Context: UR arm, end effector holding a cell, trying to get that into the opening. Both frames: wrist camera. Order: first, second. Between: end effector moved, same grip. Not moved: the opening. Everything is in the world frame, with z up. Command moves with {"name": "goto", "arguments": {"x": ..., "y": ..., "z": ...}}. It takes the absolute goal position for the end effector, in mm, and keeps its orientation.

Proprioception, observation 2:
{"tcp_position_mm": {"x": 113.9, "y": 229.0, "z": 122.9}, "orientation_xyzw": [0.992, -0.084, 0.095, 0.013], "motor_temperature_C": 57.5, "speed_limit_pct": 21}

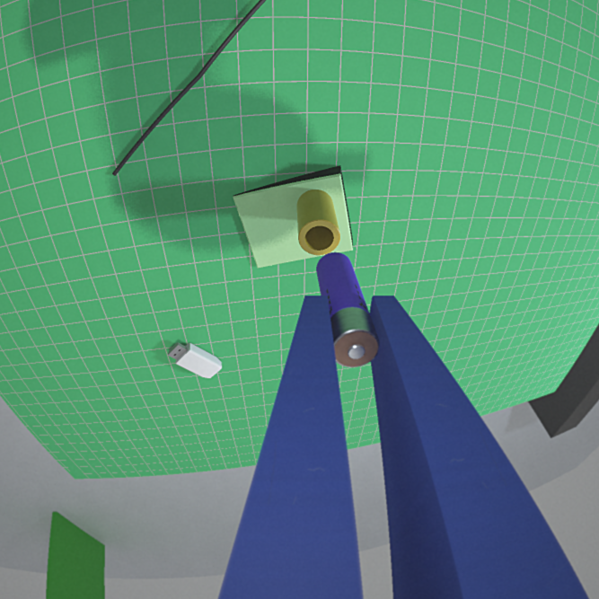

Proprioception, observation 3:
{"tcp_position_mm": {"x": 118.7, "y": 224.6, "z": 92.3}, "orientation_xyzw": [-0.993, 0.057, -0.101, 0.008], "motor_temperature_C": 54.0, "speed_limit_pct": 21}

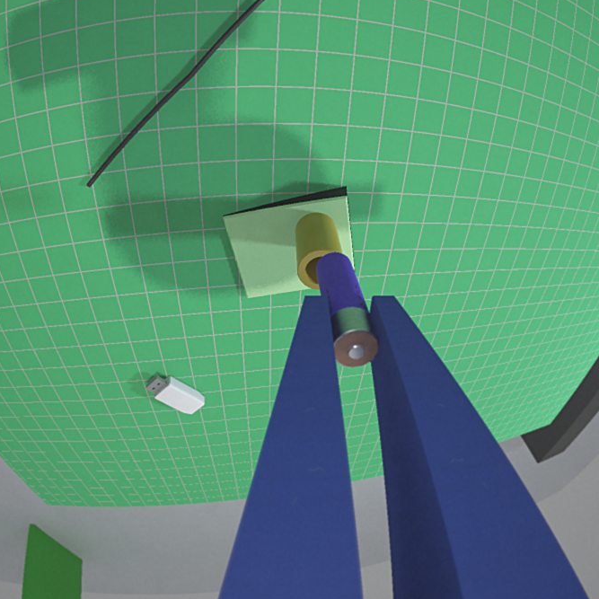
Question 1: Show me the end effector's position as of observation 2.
{"x": 113.9, "y": 229.0, "z": 122.9}
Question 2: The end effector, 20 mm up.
{"name": "goto", "arguments": {"x": 118.7, "y": 224.6, "z": 112.3}}
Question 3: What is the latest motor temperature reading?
54.0 C
